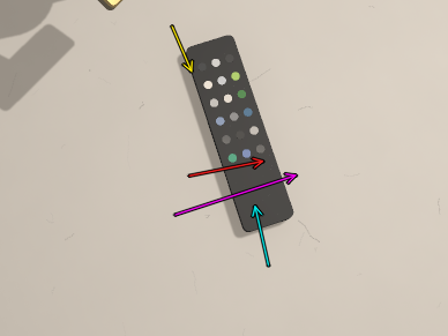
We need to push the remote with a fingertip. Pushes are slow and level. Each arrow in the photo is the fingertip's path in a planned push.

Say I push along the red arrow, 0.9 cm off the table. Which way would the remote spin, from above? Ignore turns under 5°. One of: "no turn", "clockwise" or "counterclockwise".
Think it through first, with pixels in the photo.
The push goes from (189, 175) to (262, 161).
In the photo, it goes mostly right.
The center of mass is at (238, 132).
The push's line passes below the center of mass.
Pushing right, below the center of mass, turns it counterclockwise.
Answer: counterclockwise
